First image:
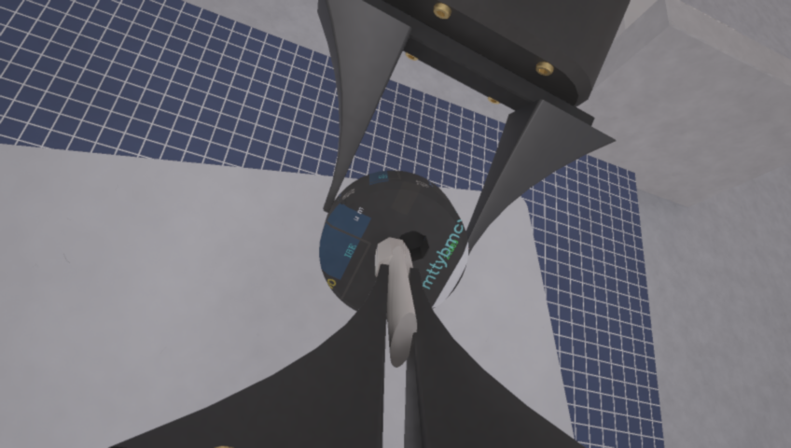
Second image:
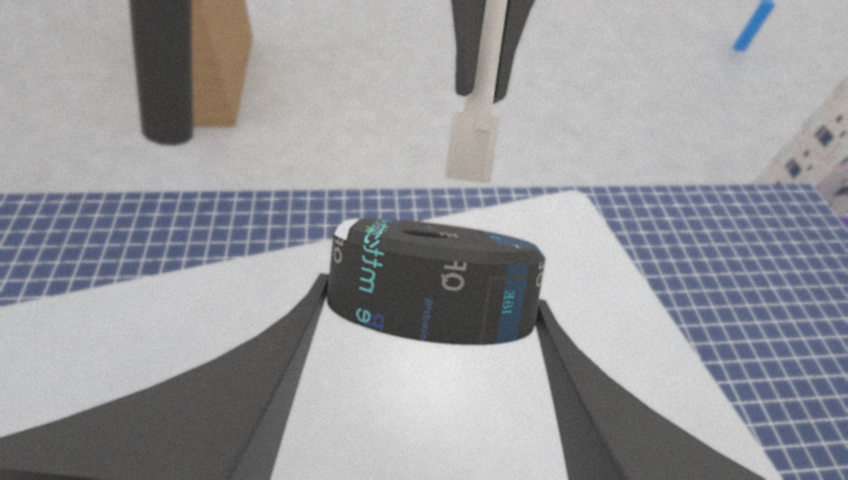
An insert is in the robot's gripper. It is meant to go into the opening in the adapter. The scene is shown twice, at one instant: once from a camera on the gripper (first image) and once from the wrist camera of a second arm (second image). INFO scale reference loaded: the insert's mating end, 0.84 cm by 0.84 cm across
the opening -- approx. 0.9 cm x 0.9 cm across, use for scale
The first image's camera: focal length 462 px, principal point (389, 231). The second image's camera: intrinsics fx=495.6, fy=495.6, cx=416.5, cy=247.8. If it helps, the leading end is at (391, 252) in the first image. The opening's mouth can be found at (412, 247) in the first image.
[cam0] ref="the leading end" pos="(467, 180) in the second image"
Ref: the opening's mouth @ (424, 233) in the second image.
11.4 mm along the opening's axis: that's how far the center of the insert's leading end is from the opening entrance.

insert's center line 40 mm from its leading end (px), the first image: (402, 335)
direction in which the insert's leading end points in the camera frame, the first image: [-0.04, -0.33, 0.94]
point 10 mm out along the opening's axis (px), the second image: (431, 183)
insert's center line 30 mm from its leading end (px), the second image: (489, 20)
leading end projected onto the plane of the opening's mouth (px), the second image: (459, 237)
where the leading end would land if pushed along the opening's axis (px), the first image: (390, 237)
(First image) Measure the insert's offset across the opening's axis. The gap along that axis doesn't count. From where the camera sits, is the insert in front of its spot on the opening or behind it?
in front
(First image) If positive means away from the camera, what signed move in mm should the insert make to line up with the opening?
+4 mm
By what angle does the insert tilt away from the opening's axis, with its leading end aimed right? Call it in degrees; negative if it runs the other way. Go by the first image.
0
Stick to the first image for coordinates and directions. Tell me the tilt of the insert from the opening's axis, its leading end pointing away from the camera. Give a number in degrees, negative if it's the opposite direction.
0
